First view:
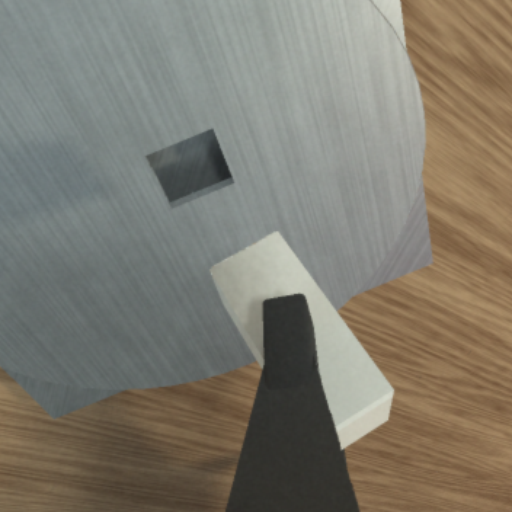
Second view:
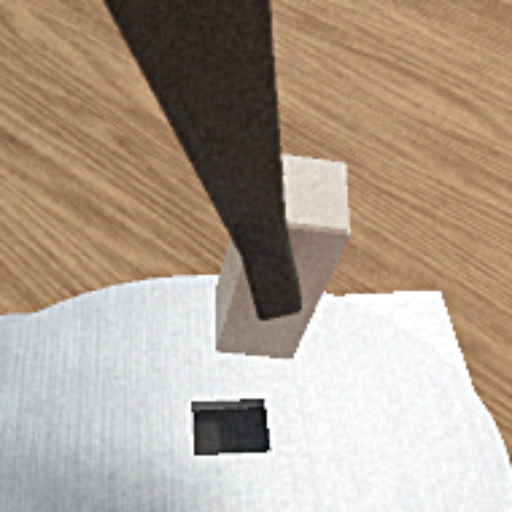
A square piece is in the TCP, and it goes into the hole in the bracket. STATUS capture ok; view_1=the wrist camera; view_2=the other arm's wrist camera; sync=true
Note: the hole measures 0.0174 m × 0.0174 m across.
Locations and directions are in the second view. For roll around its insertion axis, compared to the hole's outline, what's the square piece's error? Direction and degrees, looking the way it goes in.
Clockwise 3°
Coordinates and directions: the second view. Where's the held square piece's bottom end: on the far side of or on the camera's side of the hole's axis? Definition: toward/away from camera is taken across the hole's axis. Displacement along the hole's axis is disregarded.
camera's side
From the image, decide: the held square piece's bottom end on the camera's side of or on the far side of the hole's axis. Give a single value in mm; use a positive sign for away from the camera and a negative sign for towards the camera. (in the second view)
-4.5
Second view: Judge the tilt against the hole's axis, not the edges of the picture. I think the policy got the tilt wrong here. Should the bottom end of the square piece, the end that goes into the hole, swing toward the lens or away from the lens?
toward
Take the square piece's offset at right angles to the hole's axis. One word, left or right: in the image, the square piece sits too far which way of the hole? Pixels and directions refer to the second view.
right
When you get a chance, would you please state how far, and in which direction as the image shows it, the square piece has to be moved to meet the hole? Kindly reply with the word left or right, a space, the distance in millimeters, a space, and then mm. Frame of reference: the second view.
left 4.6 mm
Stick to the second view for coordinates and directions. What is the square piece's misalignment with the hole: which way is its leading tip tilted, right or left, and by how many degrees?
Left, 12 degrees
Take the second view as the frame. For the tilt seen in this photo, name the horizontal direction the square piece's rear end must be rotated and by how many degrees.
Left, 12°
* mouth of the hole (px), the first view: (191, 170)
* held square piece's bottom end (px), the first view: (247, 266)
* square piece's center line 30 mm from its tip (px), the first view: (330, 391)
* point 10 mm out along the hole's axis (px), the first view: (199, 193)
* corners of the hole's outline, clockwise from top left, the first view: (144, 156), (212, 128), (234, 183), (171, 209)
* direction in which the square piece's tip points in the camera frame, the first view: [-0.47, -0.68, 0.57]
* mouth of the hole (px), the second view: (230, 426)
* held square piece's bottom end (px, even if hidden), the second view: (252, 325)
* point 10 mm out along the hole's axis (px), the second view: (230, 394)
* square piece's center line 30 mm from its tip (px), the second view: (291, 222)
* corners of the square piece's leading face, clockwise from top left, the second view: (218, 292), (286, 300), (288, 358), (217, 351)
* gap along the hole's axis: 33.2 mm
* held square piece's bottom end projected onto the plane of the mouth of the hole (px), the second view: (250, 440)
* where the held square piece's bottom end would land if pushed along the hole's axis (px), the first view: (213, 178)
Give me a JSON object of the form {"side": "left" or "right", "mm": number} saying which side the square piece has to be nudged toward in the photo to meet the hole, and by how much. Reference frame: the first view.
{"side": "left", "mm": 4.5}
